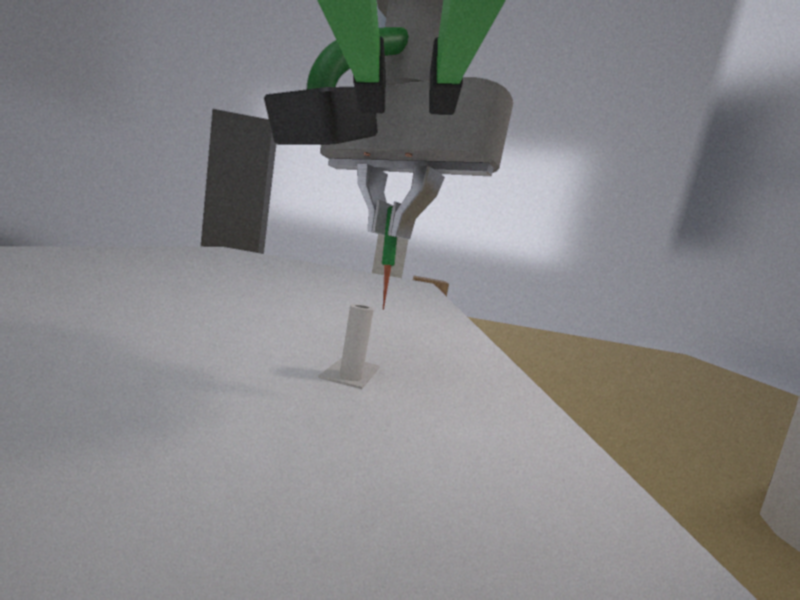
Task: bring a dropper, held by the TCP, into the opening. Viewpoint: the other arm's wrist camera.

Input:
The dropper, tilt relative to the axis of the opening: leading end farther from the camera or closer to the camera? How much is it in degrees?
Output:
Closer, 14 deg

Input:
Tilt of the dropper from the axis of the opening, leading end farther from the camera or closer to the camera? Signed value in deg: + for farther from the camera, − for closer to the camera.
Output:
-14

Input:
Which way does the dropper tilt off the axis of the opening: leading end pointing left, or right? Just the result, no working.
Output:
Right

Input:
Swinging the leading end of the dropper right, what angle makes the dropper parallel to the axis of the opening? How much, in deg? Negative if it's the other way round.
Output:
-3

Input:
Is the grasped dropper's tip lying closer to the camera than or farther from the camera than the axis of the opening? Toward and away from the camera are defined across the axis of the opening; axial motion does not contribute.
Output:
Closer
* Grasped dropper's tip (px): (383, 309)
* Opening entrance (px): (362, 306)
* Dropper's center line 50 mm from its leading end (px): (390, 242)
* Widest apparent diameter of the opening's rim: 15 px
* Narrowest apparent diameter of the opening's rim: 3 px
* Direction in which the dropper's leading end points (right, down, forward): [-0.10, 0.99, -0.09]
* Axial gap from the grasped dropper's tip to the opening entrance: 0.77 cm
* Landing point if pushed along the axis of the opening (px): (381, 319)
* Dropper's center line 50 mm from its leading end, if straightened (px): (395, 240)
